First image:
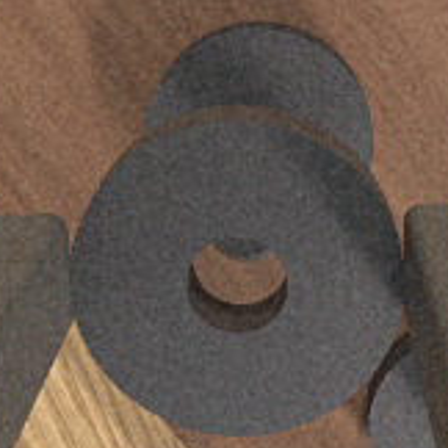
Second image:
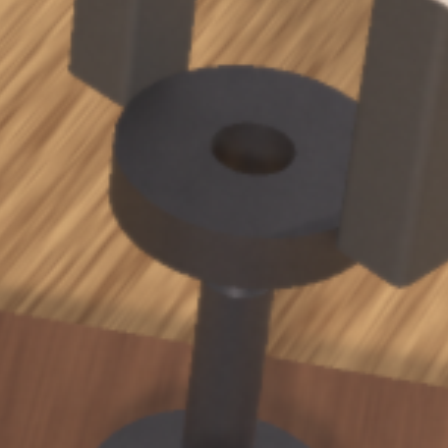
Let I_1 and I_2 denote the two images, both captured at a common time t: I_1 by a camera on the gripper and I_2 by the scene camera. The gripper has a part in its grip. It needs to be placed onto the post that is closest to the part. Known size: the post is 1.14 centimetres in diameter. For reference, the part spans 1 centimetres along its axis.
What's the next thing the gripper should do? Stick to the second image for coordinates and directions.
It's lined up and straight, so push it straight on.
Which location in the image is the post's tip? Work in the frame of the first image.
(246, 228)
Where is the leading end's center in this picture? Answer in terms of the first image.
(240, 259)
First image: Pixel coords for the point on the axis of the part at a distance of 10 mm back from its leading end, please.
(237, 286)
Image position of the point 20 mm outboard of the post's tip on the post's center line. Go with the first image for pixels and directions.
(239, 277)
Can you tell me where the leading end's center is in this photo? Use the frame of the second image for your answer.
(246, 201)
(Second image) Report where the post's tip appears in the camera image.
(239, 266)
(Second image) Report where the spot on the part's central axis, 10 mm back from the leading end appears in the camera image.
(253, 149)
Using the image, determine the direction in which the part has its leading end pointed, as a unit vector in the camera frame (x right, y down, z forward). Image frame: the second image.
[-0.01, 0.79, 0.62]
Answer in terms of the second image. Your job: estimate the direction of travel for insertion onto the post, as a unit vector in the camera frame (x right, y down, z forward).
[-0.01, 0.79, 0.62]
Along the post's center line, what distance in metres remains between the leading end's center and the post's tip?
0.0127 m
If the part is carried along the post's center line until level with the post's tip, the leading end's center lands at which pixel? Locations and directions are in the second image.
(238, 266)
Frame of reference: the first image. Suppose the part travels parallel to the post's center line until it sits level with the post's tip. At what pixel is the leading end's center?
(245, 229)
